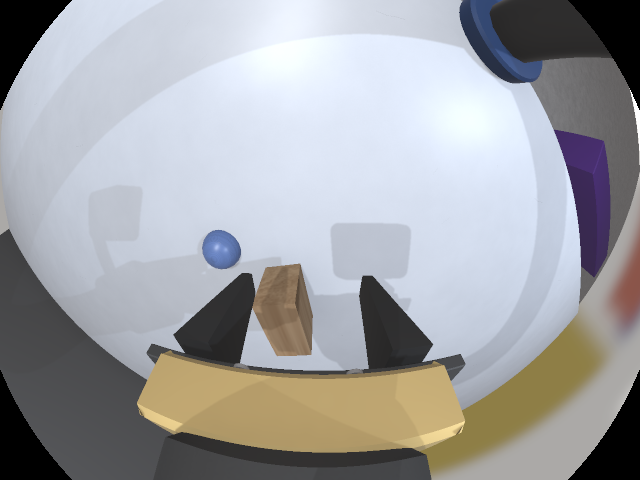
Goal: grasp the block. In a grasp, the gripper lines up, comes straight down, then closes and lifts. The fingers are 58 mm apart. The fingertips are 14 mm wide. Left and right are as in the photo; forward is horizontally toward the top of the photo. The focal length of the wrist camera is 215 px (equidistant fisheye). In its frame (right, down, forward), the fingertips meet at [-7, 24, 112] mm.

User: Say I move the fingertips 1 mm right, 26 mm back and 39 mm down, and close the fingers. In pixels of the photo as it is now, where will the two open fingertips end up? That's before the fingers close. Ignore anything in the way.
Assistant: [274, 278] and [350, 279]

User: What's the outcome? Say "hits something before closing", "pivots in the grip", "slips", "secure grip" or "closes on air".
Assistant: hits something before closing
